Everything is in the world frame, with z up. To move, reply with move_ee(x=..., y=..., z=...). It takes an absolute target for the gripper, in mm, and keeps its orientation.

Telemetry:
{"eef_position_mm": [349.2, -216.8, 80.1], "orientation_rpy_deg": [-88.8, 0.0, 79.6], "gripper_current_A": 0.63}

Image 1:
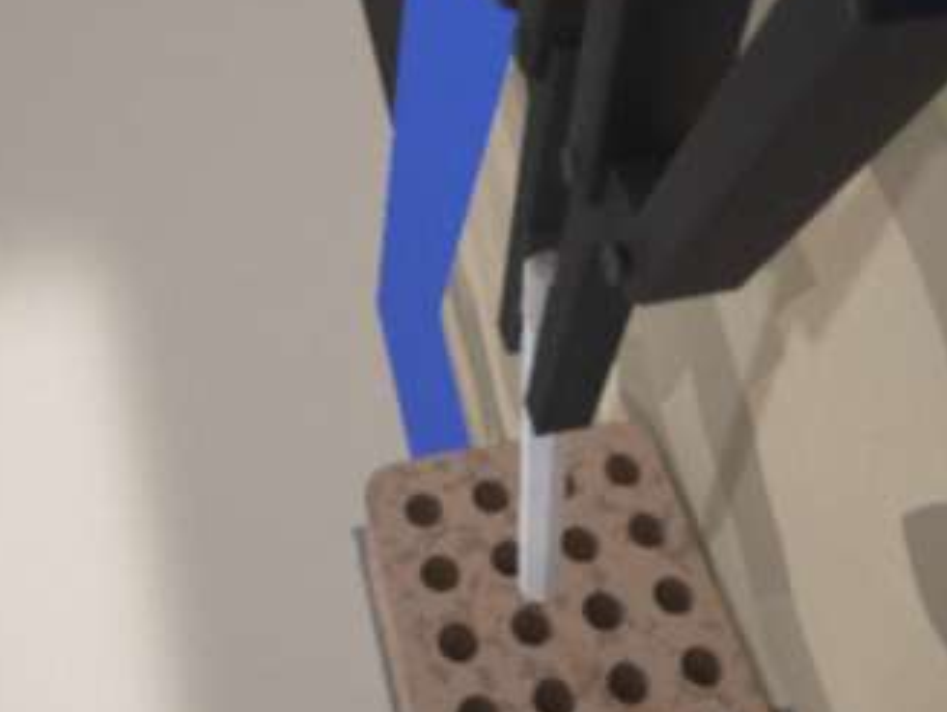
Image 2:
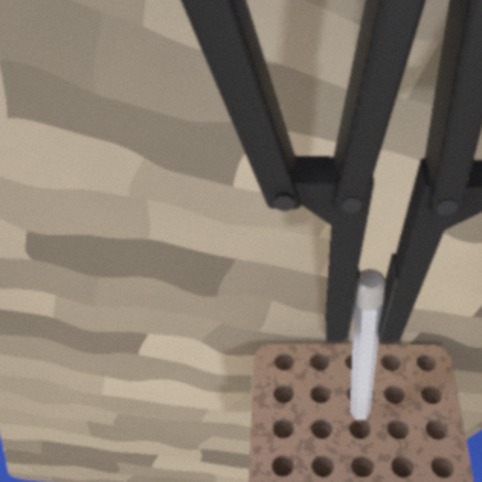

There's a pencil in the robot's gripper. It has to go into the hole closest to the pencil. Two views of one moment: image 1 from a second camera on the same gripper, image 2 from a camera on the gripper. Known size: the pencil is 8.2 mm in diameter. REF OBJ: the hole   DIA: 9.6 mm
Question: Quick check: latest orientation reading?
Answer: [-88.8, 0.0, 79.6]

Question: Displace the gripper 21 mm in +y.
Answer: move_ee(x=349.2, y=-195.8, z=80.1)
